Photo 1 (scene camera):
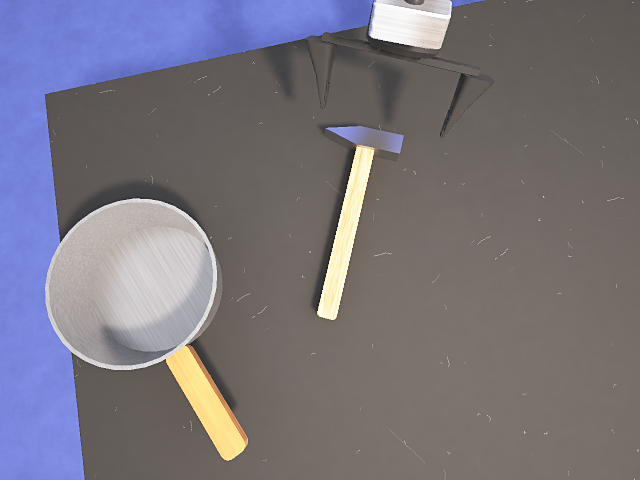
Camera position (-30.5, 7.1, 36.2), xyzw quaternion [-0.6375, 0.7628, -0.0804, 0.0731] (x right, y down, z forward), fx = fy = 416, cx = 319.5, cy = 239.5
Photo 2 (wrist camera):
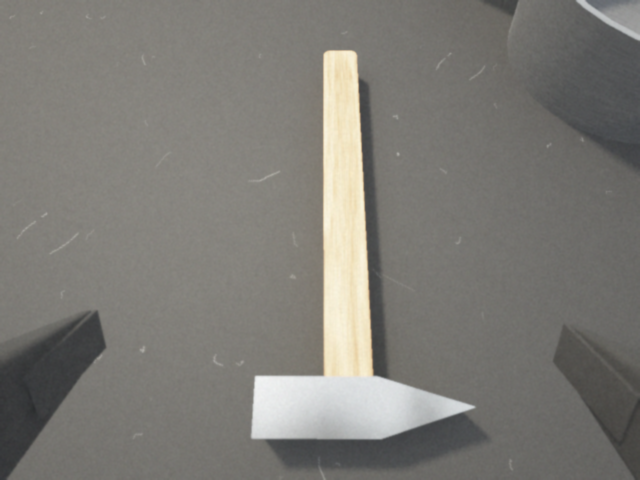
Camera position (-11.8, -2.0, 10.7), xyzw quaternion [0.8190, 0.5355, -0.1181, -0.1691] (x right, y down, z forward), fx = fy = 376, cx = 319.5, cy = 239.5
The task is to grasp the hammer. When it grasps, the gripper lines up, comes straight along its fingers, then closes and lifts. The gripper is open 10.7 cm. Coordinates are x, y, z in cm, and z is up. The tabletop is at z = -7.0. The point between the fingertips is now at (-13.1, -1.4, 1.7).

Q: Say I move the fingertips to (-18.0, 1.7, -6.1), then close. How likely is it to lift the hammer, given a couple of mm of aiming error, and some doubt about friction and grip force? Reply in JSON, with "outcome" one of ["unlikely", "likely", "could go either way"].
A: {"outcome": "likely"}
